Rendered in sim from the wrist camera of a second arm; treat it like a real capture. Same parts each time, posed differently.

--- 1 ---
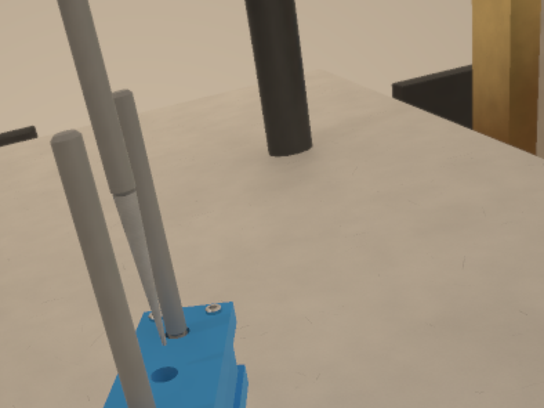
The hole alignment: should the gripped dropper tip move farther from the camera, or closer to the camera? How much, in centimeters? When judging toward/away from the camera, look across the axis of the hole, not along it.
Closer, 0.23 cm
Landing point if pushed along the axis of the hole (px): [170, 368]

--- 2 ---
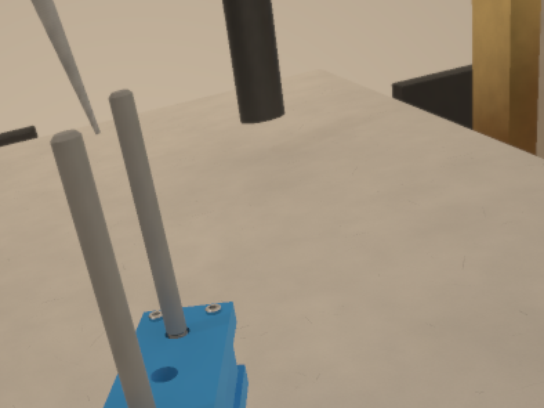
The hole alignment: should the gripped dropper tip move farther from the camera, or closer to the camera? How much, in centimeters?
Farther, 0.15 cm
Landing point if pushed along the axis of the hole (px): [161, 378]

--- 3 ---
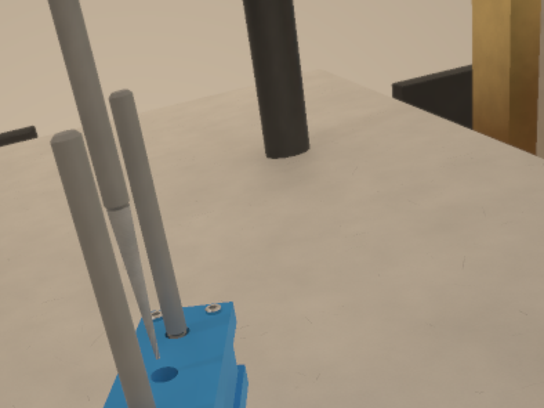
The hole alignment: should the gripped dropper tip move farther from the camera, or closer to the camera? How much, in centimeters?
Closer, 0.07 cm
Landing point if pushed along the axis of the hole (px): [161, 373]

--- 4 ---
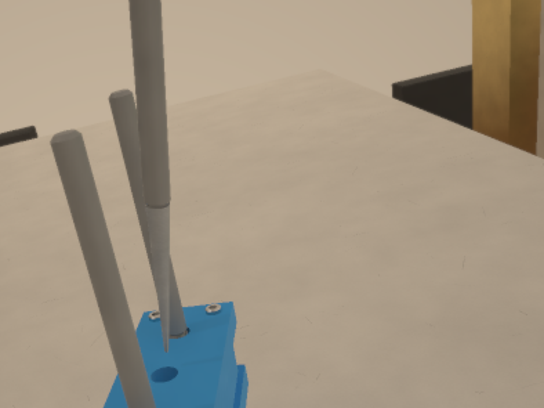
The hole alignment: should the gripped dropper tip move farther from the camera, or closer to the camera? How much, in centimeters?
Closer, 0.25 cm
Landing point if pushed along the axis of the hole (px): [170, 367]
